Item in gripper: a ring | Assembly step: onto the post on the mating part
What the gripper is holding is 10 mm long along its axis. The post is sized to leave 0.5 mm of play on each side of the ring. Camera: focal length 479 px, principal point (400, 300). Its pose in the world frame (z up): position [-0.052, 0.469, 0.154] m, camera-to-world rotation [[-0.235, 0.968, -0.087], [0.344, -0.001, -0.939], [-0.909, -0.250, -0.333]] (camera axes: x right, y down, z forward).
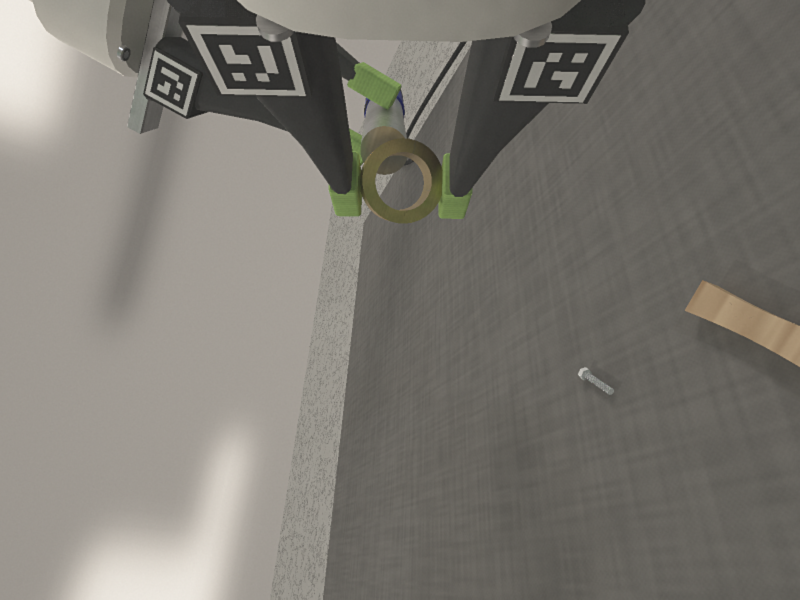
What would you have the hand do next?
Swing the ring's back end 9° left and 20° away from the camera, pivoting on its leading end. Move the ring 4 mm left and 7 mm towards the camera. Then slide it straight on.
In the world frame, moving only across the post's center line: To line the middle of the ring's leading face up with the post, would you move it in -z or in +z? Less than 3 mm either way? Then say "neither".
+z
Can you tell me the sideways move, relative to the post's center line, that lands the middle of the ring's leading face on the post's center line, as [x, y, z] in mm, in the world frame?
[-4.2, 2.1, 6.2]
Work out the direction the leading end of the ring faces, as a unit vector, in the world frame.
[-0.24, -0.96, -0.12]
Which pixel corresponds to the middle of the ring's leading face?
(397, 182)
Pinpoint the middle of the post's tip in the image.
(384, 151)
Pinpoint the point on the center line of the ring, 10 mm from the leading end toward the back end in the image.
(403, 181)
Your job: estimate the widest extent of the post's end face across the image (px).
49
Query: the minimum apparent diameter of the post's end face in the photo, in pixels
48
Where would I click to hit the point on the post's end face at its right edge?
(408, 150)
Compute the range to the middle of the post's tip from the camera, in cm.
15.6 cm
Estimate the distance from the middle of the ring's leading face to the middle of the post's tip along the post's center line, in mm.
10
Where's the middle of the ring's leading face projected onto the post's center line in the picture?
(384, 160)
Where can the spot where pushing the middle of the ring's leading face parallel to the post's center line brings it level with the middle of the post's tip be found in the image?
(397, 172)
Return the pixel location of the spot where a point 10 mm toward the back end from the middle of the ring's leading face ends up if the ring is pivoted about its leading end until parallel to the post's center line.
(398, 194)
